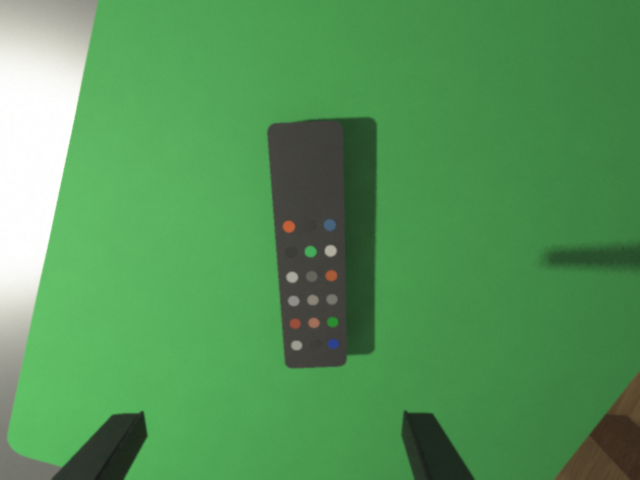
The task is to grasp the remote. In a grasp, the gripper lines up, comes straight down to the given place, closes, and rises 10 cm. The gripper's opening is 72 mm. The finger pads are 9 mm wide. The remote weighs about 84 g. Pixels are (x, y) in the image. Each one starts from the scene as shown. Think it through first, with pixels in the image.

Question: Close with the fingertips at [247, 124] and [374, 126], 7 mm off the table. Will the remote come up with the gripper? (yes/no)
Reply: Way in: clear.
The fingers overlap it by 9 mm from their tips.
Width at the pads: 40 mm
Once gripped, the pads press on it head-on.
Weight: about 84 g
Center of mass: [311, 253], 76 mm horizontally from the middle of where it's gripped
The pads can hold that.
Answer: yes

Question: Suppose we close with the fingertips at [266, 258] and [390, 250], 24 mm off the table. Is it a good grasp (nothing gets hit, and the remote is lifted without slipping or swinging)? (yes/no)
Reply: Way in: clear.
Between the pads: nothing. They close 7 mm short of it.
Answer: no

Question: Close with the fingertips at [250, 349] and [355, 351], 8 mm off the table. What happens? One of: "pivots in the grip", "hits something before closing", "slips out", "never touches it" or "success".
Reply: Way in: clear.
The fingers overlap it by 9 mm from their tips.
Width at the pads: 40 mm
Once gripped, the pads press on it head-on.
Weight: about 84 g
Center of mass: [311, 253], 71 mm horizontally from the middle of where it's gripped
The pads can hold that.
Answer: success

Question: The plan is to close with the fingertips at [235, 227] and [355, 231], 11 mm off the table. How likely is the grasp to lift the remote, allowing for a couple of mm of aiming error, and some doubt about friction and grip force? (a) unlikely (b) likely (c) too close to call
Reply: Way in: clear.
The fingers overlap it by 6 mm from their tips.
Width at the pads: 42 mm
Once gripped, the pads press on it about 5° from head-on.
Weight: about 84 g
Center of mass: [311, 253], 17 mm horizontally from the middle of where it's gripped
The pads can hold that.
Answer: b

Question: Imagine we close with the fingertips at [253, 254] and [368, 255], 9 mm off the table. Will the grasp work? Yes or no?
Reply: Way in: clear.
The fingers overlap it by 8 mm from their tips.
Width at the pads: 41 mm
Once gripped, the pads press on it head-on.
Weight: about 84 g
Center of mass: [311, 253], 1 mm horizontally from the middle of where it's gripped
The pads can hold that.
Answer: Yes

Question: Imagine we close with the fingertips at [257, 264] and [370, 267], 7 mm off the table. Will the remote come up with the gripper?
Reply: Way in: clear.
The fingers overlap it by 10 mm from their tips.
Width at the pads: 41 mm
Once gripped, the pads press on it about 5° from head-on.
Weight: about 84 g
Center of mass: [311, 253], 9 mm horizontally from the middle of where it's gripped
The pads can hold that.
Answer: Yes

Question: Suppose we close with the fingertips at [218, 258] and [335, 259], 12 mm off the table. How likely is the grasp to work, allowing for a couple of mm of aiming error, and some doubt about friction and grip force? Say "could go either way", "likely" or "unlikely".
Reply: Way in: a finger hits the remote at [336, 255].
Answer: unlikely

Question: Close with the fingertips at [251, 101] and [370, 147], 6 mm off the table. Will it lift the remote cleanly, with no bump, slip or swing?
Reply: Way in: clear.
The fingers overlap it by 10 mm from their tips.
They meet a corner or a slope.
That's too steep for friction to hold.
Answer: No
